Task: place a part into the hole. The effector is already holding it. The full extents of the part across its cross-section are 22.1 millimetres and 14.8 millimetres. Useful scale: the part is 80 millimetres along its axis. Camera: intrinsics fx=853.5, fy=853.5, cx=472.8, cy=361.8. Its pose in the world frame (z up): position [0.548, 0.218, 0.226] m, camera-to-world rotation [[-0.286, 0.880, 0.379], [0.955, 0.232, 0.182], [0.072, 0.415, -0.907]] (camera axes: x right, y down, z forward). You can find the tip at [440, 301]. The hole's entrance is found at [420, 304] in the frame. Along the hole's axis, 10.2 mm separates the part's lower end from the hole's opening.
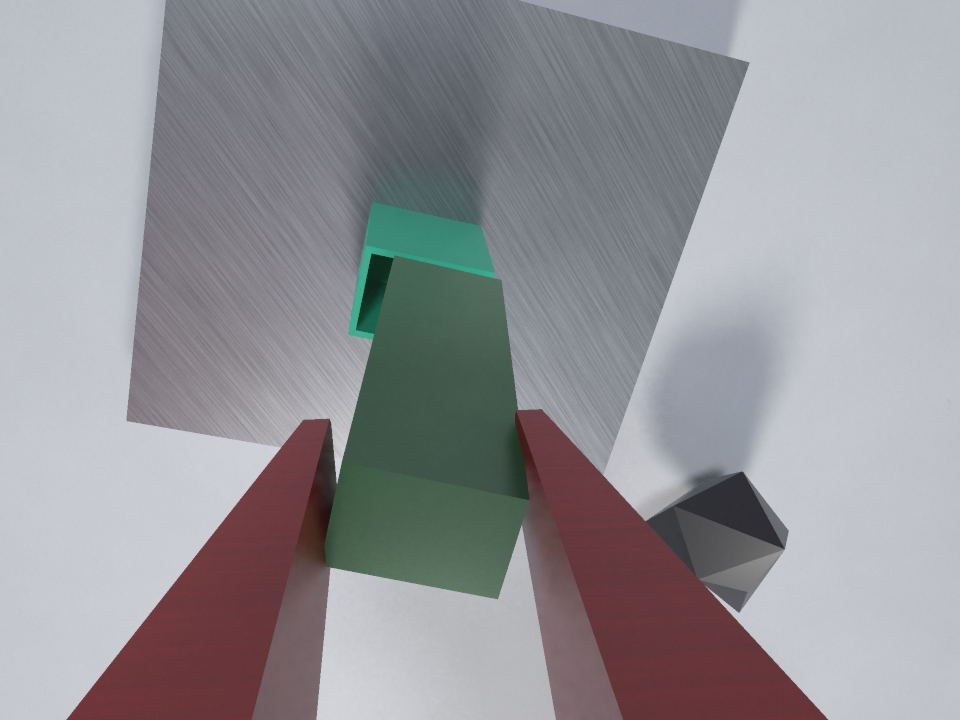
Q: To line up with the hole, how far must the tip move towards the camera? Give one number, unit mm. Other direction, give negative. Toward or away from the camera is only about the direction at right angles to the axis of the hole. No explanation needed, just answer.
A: -4.2
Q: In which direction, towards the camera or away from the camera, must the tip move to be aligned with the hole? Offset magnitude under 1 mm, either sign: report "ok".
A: away
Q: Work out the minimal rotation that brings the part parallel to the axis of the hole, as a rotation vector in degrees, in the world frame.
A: [-4, 0, 0]
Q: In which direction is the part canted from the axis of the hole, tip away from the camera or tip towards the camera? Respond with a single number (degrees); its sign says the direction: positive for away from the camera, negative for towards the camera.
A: 1
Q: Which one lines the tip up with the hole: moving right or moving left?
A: left
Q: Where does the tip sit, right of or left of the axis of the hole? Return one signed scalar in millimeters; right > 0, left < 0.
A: 4.1
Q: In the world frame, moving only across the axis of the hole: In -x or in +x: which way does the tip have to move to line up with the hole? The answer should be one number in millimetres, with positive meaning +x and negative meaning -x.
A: 5.3
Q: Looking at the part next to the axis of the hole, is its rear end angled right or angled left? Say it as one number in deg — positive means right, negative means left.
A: -4
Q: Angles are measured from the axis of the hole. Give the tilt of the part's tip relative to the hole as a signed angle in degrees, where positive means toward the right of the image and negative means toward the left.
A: +4°
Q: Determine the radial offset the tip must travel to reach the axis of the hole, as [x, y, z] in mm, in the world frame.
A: [5.3, -2.5, 0.0]
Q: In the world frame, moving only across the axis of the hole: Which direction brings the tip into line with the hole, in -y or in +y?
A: -y
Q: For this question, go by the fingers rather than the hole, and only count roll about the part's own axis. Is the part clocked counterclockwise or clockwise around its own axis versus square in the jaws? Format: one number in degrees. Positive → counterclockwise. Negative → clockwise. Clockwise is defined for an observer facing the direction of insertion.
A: -14
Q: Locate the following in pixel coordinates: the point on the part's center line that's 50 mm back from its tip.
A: [431, 414]
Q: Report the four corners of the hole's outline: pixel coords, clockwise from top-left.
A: [371, 253], [487, 277], [467, 352], [355, 330]
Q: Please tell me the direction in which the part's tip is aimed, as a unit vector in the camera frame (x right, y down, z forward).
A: [-0.01, -0.41, 0.91]
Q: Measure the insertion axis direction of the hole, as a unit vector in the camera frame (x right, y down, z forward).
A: [-0.07, -0.41, 0.91]
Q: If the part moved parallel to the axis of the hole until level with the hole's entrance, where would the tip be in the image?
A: [438, 284]
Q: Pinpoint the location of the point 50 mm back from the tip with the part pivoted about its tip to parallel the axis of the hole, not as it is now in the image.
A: [452, 417]
